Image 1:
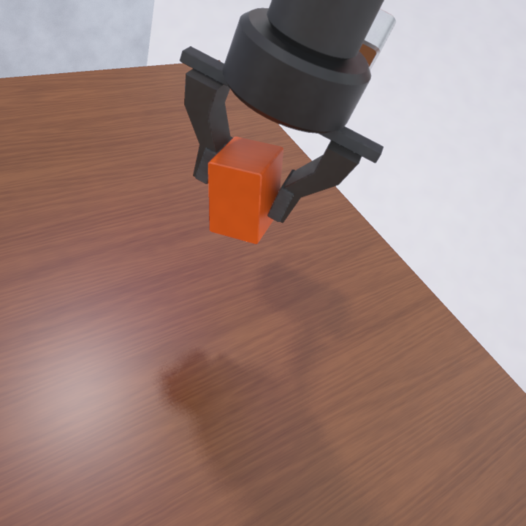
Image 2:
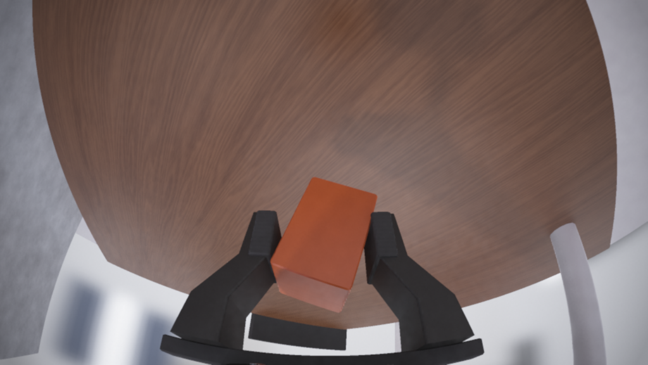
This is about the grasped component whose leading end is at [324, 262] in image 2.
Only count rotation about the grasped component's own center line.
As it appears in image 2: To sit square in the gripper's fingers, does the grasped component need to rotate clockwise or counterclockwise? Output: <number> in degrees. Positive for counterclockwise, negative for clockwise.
18
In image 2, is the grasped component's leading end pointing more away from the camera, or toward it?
away
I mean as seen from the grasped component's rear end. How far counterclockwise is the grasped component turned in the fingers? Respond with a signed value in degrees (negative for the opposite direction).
-18
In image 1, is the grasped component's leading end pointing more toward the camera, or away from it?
toward
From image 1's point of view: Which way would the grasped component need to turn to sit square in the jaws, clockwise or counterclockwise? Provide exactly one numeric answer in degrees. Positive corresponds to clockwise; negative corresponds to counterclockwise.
18
